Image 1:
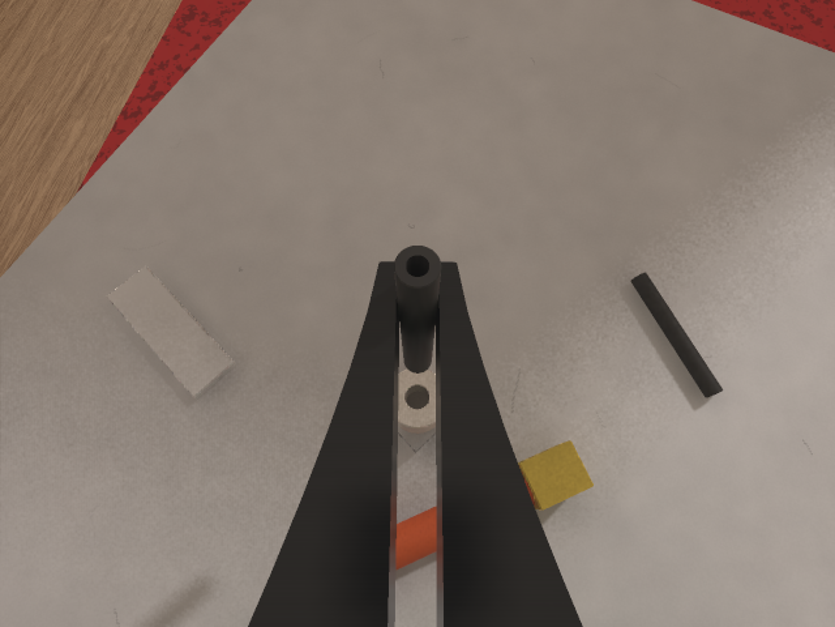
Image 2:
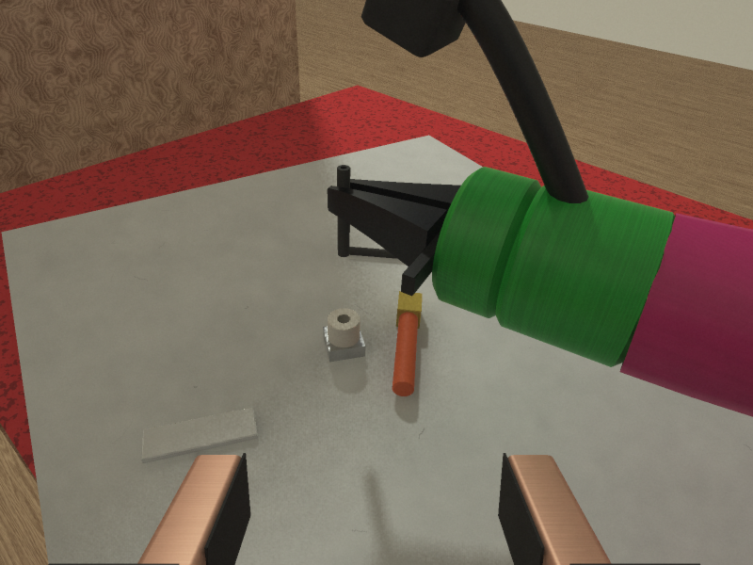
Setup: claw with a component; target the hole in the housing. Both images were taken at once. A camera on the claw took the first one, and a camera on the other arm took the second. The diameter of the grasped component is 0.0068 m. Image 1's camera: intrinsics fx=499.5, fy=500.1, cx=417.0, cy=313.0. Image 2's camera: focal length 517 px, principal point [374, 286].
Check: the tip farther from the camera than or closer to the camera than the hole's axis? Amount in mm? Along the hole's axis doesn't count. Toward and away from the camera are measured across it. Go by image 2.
0 mm
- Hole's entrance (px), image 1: [417, 397]
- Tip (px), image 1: [417, 359]
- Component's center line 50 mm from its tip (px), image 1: [417, 273]
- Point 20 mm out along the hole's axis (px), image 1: [417, 384]
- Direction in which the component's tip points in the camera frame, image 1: [0.00, 0.34, 0.94]
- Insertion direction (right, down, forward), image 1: [0.00, 0.34, 0.94]
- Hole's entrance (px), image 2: [343, 318]
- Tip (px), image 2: [343, 253]
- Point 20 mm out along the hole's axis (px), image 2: [343, 293]
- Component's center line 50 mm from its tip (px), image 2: [343, 172]
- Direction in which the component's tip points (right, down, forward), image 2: [-0.04, 0.78, 0.63]
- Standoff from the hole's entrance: 49 mm
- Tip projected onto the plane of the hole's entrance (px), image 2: [343, 318]
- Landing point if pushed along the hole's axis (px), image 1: [417, 396]

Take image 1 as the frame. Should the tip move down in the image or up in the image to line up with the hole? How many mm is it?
0 mm
